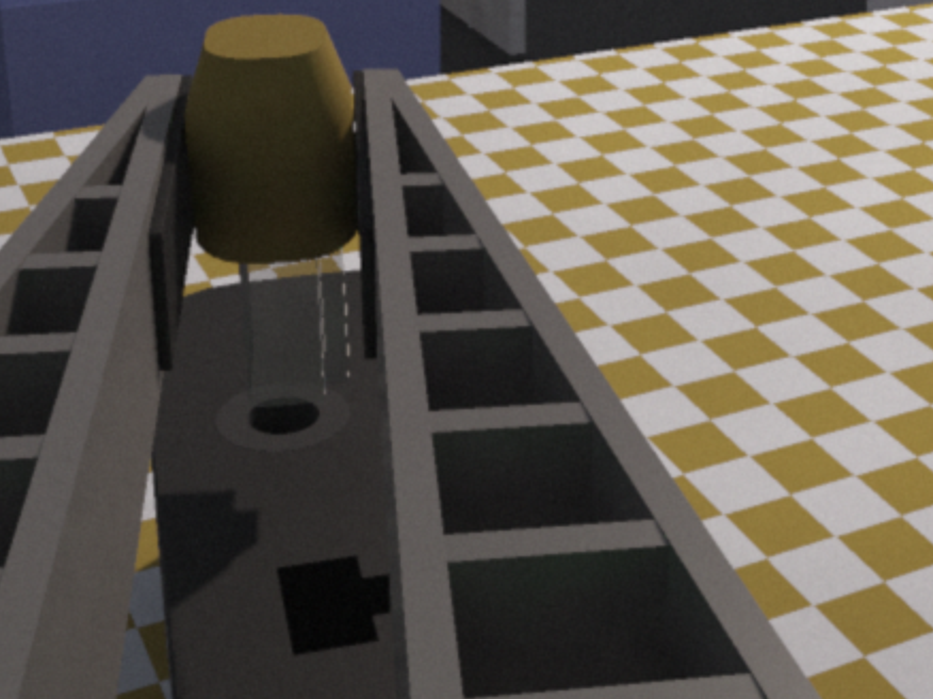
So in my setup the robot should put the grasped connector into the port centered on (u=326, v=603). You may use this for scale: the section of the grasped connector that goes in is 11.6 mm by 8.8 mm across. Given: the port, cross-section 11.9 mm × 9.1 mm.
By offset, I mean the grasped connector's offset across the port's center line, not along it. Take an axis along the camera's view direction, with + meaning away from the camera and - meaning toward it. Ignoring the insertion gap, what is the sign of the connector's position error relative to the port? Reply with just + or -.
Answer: +
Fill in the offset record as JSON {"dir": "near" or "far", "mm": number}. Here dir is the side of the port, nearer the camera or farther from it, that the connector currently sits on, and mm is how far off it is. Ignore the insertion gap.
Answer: {"dir": "far", "mm": 21.8}
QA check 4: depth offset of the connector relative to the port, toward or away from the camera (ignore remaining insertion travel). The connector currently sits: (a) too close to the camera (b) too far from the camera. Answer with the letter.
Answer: b
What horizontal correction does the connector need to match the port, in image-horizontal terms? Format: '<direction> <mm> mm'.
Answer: right 2.4 mm
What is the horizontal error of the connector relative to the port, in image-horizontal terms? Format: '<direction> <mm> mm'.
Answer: left 2.4 mm
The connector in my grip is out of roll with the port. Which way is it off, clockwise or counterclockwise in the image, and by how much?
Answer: Clockwise, by 8°.
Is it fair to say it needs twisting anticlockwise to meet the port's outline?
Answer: Yes
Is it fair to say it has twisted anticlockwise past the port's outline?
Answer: No
